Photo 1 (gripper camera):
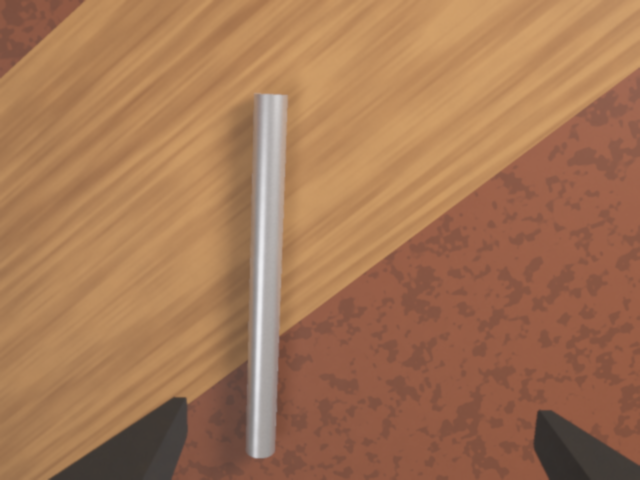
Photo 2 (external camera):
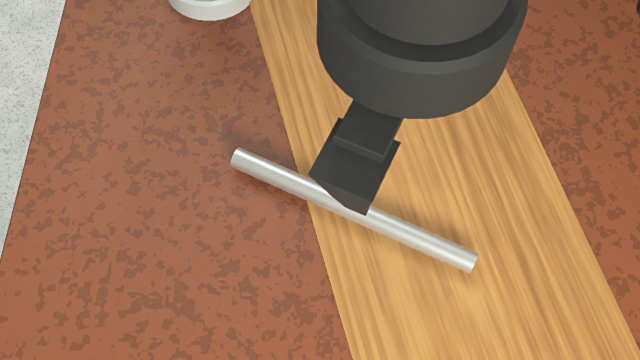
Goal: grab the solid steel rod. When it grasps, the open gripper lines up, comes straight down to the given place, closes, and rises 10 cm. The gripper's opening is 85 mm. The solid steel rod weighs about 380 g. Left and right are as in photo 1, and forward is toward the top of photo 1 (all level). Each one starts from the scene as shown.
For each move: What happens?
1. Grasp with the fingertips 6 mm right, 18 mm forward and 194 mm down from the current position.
A finger hits the solid steel rod on the way in.
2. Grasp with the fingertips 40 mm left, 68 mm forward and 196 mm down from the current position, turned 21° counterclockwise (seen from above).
It swings in the fingers, since they grip too far from its center of mass.
